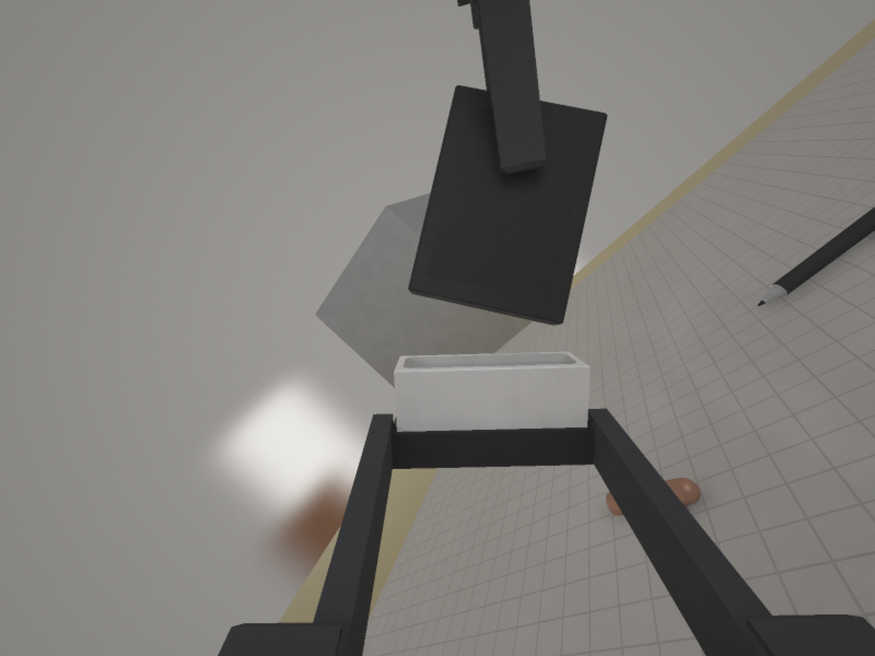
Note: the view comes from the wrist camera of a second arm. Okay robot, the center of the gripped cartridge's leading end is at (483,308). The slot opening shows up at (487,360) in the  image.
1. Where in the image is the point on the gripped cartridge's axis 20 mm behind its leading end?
(497,242)
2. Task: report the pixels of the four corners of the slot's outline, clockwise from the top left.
(405,357), (565,353), (579,363), (402,368)
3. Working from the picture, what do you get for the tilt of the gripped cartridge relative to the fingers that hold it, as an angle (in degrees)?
26
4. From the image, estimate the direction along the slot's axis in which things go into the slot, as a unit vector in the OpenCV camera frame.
[0.03, 0.98, 0.18]
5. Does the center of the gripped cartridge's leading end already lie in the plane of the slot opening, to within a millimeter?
no
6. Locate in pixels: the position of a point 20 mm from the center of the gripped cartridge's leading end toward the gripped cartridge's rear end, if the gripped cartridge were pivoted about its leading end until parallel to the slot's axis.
(482,238)
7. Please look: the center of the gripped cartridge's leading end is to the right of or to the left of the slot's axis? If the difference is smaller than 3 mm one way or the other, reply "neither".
neither
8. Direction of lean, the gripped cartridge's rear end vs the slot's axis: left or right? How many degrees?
13 deg right
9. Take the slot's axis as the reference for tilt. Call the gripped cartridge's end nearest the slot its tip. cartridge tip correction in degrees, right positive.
13
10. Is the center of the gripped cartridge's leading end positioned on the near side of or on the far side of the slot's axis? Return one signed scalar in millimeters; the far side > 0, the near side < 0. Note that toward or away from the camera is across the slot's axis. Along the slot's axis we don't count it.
7.6
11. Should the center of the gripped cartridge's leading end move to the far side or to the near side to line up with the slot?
near side
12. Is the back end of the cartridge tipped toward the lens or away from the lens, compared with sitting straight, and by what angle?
Away from the lens, 15°
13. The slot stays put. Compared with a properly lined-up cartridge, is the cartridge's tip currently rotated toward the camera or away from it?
The tip is rotated 15° toward the camera.
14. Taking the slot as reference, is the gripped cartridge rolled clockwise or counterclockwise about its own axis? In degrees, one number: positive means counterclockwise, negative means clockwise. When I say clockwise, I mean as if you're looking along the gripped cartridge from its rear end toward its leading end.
-3
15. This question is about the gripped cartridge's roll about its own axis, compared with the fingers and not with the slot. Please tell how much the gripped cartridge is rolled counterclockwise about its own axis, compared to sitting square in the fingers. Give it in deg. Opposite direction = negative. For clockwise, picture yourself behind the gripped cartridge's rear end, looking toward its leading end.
2
